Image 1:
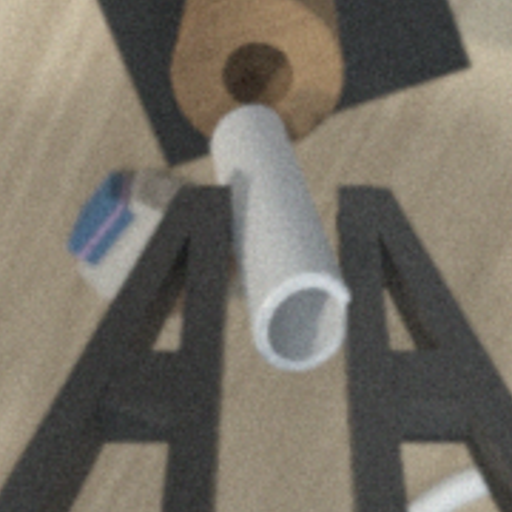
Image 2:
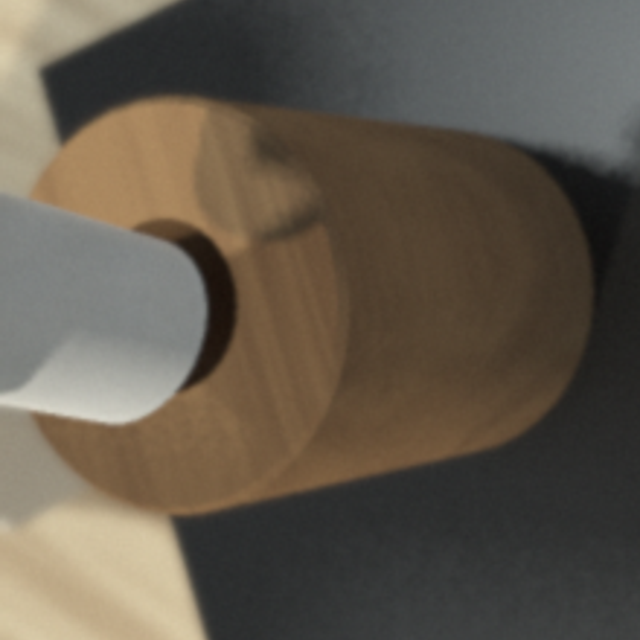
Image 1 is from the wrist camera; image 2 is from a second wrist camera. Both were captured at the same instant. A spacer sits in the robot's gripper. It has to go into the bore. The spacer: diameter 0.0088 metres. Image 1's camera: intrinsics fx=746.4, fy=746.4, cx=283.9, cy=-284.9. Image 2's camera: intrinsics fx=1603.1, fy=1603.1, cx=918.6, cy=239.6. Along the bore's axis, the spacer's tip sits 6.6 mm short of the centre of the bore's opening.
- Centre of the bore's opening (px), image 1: (257, 75)
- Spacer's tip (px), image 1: (248, 140)
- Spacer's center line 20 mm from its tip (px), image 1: (290, 278)
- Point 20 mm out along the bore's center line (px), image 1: (250, 199)
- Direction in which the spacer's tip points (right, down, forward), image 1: [-0.24, -0.08, 0.97]
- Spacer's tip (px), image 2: (130, 329)
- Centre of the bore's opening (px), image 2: (164, 305)
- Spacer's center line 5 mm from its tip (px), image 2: (41, 308)
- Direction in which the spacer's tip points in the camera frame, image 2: [0.33, 0.24, 0.91]
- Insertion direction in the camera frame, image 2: [0.28, 0.00, 0.96]
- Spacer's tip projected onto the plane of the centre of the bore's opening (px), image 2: (228, 322)
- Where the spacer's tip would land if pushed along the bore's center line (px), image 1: (251, 104)

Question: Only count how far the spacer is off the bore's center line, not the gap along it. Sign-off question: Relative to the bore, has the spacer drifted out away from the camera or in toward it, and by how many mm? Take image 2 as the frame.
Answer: In toward the camera, 3.9 mm

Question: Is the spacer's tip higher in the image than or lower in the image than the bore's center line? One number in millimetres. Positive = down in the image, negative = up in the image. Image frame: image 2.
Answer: +1.1

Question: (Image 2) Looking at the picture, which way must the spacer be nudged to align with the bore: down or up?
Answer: Up

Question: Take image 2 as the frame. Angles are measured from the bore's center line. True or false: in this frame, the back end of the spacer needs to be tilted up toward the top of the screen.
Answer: False

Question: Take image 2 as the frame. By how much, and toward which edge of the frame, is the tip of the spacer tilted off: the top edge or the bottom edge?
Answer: 14° toward the bottom edge

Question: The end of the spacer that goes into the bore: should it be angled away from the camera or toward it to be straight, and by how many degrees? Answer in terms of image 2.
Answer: Away from the camera, 3°

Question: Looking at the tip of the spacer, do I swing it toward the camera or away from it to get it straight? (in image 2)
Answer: Away

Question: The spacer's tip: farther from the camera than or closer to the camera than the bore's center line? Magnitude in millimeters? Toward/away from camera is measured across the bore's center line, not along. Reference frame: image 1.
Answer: Farther, 4.0 mm

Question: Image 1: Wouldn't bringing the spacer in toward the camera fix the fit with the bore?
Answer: Yes
